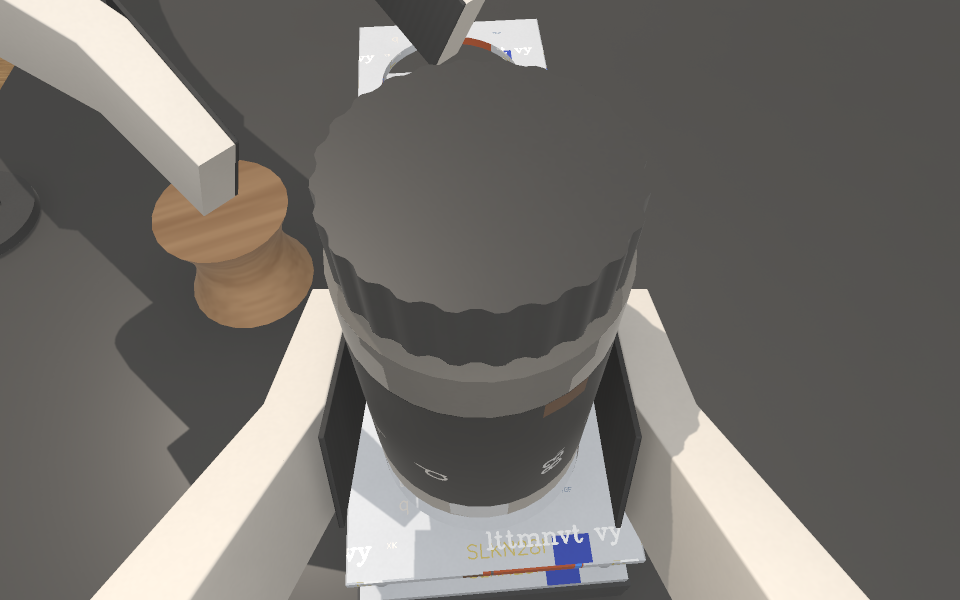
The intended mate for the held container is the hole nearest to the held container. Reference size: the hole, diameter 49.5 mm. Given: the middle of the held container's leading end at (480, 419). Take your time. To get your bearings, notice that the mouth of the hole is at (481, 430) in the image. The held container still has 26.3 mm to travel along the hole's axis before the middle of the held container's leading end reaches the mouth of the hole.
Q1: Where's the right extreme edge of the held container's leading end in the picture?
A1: (570, 419)
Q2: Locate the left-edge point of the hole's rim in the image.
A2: (383, 430)
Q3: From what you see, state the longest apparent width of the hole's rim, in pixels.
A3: 196 px
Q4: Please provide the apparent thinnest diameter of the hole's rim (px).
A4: 185 px
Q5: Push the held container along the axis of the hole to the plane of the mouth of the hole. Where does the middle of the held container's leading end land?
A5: (480, 460)
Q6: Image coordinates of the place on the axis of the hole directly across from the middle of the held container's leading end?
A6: (481, 385)
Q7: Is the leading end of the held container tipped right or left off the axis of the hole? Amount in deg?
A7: 0.0°
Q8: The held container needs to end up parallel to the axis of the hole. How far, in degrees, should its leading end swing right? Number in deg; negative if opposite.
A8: 0.0
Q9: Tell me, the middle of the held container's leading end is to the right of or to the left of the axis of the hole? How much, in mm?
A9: 0 mm
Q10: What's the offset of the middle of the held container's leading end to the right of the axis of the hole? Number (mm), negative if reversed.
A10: 0
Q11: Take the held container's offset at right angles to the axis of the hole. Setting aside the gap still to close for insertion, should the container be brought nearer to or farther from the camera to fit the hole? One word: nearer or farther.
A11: farther
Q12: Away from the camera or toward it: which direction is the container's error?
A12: Toward the camera.
